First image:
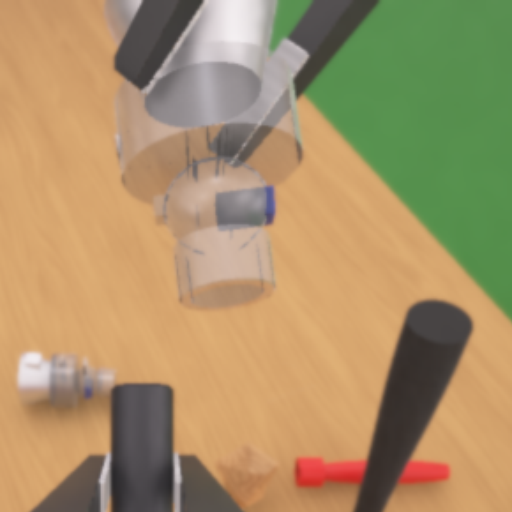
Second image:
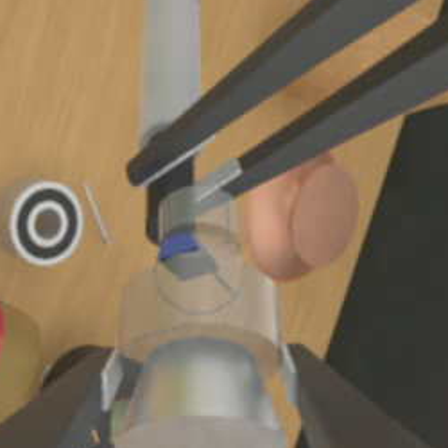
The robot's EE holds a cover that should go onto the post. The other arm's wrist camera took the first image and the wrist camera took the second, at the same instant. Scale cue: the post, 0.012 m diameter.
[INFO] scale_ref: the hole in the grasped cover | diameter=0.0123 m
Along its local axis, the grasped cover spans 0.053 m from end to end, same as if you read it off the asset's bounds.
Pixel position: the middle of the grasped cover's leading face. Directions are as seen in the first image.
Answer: (227, 296)
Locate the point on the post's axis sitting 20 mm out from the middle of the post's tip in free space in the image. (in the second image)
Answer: (170, 299)
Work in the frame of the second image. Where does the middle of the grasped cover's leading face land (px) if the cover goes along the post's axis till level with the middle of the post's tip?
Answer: (198, 166)
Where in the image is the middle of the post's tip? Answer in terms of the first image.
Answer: (142, 386)
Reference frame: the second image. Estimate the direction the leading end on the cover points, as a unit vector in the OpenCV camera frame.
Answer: [-0.01, -0.88, 0.47]
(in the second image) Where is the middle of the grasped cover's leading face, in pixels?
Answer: (199, 209)
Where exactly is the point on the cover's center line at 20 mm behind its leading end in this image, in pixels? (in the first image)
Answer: (213, 183)
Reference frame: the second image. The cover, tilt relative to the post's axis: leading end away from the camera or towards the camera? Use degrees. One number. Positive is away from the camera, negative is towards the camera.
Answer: -8.0
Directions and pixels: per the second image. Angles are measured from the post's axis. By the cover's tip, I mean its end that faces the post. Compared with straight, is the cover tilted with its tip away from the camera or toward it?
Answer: It's tilted with its tip toward the camera.
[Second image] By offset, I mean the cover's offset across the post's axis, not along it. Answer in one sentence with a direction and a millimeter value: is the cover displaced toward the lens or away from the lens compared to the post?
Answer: It is displaced 21 mm toward the lens.
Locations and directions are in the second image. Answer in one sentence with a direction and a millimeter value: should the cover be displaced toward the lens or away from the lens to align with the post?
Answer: It should be displaced 21 mm away from the lens.
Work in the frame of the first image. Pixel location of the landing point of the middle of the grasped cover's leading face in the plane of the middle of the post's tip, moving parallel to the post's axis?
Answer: (227, 374)
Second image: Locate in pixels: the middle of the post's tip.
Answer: (170, 234)
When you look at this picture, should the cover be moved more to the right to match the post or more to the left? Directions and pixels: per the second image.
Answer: left
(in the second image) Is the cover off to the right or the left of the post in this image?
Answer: The right
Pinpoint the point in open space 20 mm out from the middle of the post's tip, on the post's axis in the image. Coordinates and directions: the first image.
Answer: (142, 280)
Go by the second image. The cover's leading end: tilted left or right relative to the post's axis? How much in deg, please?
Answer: 0.6 degrees right
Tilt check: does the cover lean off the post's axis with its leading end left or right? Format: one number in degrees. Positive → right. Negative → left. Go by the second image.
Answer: 0.6
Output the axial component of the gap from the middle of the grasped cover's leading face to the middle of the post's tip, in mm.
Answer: 13
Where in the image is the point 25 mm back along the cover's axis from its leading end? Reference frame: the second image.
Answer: (200, 314)
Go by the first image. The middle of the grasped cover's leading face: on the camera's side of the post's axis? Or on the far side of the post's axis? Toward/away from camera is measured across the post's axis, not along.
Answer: Camera's side
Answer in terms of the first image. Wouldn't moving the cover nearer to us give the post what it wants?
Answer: No
